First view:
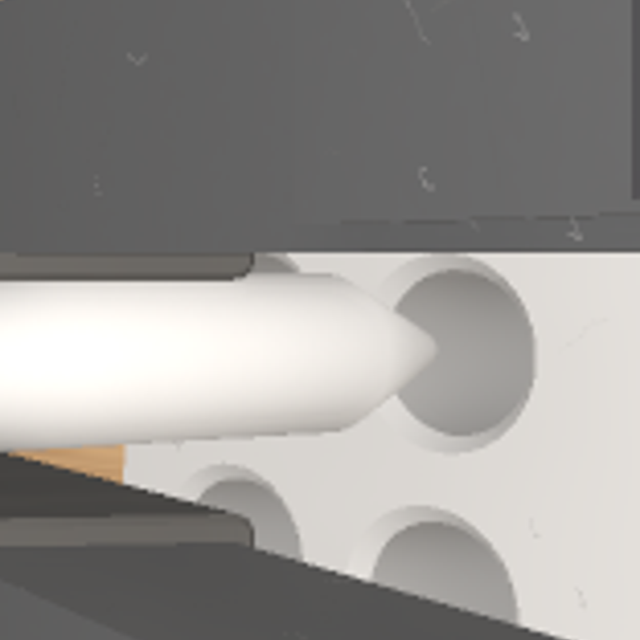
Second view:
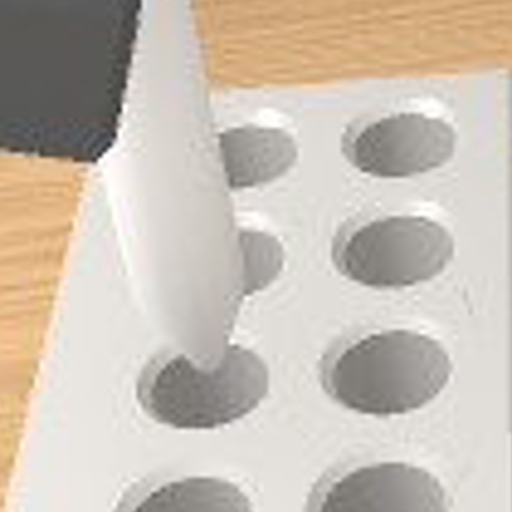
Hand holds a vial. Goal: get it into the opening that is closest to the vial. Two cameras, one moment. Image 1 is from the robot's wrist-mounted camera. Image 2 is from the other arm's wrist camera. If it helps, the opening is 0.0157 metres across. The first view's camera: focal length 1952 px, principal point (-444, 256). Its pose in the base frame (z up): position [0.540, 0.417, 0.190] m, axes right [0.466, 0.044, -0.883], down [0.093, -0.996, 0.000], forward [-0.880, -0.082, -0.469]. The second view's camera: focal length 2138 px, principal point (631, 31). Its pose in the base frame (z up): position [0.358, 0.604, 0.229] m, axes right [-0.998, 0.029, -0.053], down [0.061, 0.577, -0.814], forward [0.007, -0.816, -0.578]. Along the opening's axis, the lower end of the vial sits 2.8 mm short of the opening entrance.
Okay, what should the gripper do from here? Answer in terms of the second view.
It's lined up and straight, so slide it straight in.
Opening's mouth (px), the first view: (444, 353)
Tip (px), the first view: (419, 349)
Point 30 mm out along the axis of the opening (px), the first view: (210, 361)
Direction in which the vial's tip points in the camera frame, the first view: [0.88, 0.00, 0.47]
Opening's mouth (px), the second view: (208, 376)
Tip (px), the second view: (208, 362)
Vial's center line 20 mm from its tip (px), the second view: (181, 246)
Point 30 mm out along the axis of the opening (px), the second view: (168, 201)
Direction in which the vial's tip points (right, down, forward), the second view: [0.05, 0.81, 0.58]
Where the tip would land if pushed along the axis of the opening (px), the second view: (211, 378)
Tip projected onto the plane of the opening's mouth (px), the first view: (440, 348)
